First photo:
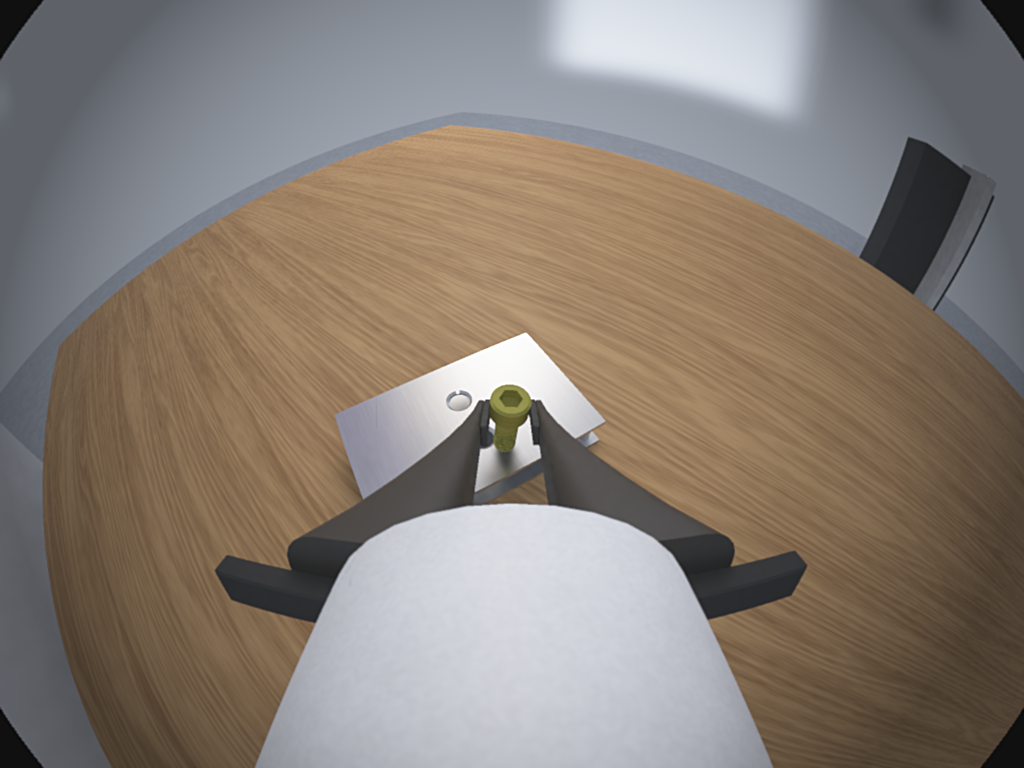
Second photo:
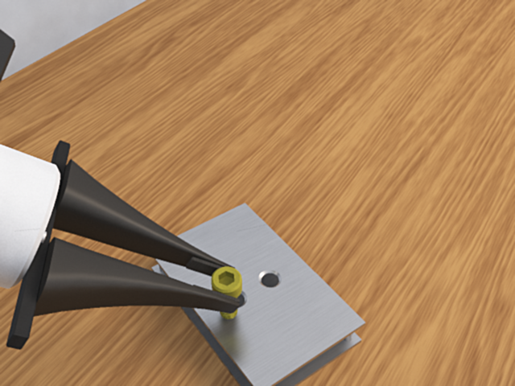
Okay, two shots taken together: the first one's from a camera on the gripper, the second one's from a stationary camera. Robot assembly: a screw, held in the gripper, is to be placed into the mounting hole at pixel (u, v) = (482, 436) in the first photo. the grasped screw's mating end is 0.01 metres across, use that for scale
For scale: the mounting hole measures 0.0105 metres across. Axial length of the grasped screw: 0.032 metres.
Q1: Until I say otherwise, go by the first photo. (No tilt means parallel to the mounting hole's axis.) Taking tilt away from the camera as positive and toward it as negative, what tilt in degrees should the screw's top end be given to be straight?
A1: +1.5°

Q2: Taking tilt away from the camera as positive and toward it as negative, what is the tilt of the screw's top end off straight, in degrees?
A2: -1.5°

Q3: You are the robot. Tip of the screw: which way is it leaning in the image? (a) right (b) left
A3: b

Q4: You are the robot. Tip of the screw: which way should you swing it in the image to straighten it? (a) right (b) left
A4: a

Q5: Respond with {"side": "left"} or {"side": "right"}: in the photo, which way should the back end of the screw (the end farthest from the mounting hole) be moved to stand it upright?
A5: {"side": "left"}

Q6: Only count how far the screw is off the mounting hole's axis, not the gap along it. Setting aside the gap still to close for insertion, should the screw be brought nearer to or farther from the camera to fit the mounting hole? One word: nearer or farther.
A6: farther

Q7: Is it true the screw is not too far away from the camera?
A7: Yes

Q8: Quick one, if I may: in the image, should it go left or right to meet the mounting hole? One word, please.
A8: left

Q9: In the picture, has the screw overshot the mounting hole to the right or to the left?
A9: It has overshot to the right.

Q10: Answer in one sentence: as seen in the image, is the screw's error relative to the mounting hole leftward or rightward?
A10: Its error is rightward.
